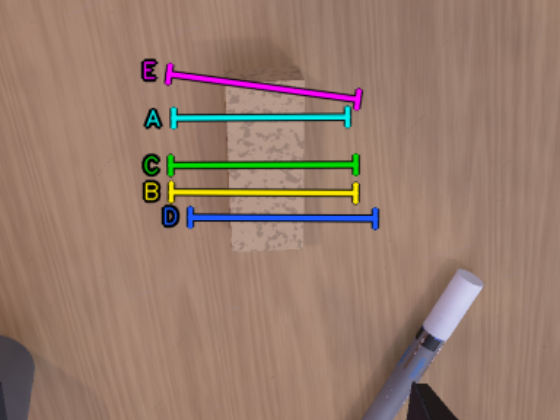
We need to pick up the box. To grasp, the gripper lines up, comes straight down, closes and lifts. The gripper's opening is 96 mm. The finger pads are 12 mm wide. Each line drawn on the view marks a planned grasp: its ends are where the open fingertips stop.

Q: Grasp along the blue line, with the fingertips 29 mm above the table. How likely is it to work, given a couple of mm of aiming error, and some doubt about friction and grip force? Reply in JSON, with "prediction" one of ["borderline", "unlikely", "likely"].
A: {"prediction": "unlikely"}
